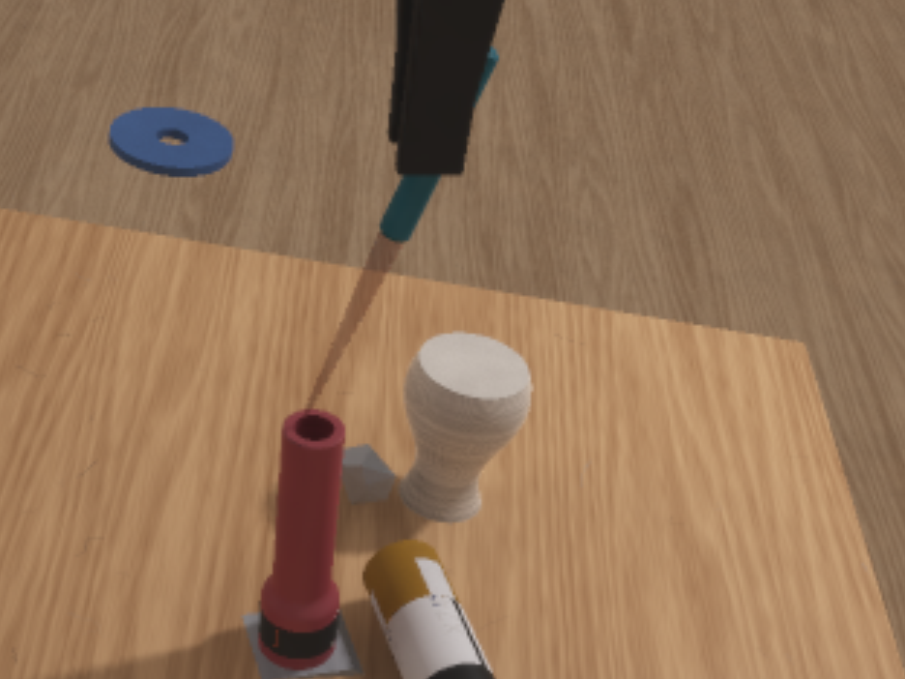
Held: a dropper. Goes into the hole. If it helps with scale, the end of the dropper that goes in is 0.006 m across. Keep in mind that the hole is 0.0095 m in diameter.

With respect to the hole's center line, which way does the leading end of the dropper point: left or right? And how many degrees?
19° left
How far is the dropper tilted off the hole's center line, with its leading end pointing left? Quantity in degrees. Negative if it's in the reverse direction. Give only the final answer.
19
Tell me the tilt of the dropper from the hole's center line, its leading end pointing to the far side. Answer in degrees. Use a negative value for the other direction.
-10
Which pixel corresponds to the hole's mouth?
(313, 427)
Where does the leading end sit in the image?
(305, 413)
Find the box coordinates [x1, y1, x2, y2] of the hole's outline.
[293, 414, 334, 440]
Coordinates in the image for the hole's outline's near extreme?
(312, 440)
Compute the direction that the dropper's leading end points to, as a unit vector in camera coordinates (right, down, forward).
[-0.38, 0.81, 0.45]
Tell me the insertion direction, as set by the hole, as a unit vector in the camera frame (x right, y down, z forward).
[-0.04, 0.78, 0.62]
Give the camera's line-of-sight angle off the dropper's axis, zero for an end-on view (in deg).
64
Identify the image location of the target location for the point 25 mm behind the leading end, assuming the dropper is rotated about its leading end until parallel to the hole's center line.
(312, 325)
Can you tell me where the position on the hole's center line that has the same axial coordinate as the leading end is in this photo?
(314, 417)
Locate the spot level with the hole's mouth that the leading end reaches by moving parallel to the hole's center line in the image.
(304, 424)
